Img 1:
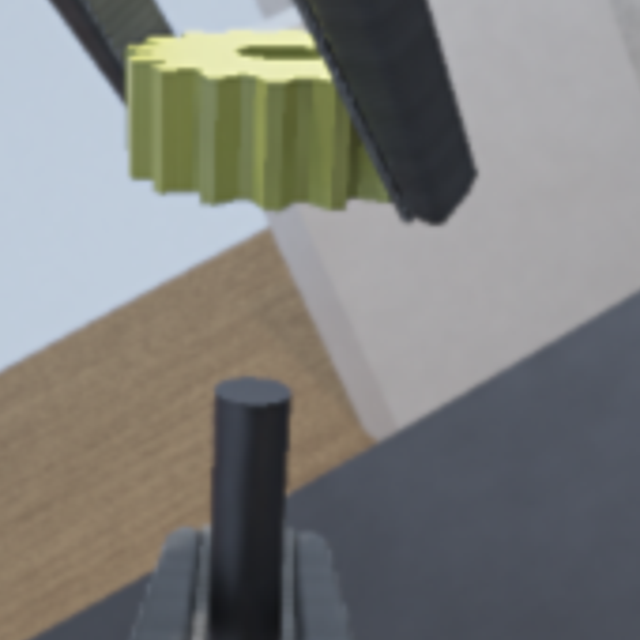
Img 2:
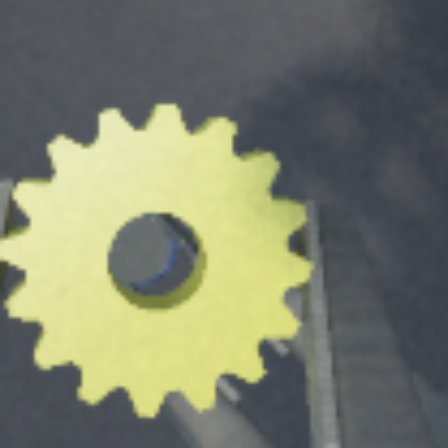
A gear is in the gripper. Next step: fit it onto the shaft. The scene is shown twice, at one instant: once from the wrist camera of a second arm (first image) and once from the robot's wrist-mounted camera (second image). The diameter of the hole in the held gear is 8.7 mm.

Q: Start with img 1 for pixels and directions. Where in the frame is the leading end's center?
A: [280, 167]
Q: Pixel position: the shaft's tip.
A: [253, 390]
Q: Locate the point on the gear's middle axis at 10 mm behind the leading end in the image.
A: [283, 57]
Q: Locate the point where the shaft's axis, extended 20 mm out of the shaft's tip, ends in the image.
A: [262, 182]
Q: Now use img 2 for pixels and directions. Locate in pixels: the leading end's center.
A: [152, 250]
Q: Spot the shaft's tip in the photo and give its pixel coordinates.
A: [134, 248]
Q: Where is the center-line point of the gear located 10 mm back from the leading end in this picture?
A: [156, 261]
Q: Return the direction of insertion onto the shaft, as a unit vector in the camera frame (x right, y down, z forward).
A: [-0.08, 0.19, 0.98]
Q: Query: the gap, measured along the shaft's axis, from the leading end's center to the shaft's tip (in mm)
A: 22 mm
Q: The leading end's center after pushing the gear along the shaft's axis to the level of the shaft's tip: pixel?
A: [152, 248]
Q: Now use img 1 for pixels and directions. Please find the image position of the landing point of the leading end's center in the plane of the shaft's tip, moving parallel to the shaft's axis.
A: [268, 395]
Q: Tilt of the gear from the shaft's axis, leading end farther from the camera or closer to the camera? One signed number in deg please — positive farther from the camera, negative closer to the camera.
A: 5
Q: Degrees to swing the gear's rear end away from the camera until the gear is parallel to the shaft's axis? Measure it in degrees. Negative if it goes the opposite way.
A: 5
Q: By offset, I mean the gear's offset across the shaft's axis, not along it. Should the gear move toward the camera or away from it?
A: away
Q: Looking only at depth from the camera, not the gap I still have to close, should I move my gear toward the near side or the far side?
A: Toward the far side.
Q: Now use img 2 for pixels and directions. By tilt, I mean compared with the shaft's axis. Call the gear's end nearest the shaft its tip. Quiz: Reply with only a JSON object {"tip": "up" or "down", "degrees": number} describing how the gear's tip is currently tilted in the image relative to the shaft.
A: {"tip": "up", "degrees": 5}
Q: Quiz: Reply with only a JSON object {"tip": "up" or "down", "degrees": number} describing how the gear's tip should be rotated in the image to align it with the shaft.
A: {"tip": "down", "degrees": 5}
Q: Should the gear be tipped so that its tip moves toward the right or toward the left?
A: Its tip should move toward the right.
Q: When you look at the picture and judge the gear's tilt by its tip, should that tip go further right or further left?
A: The tip should go further right.
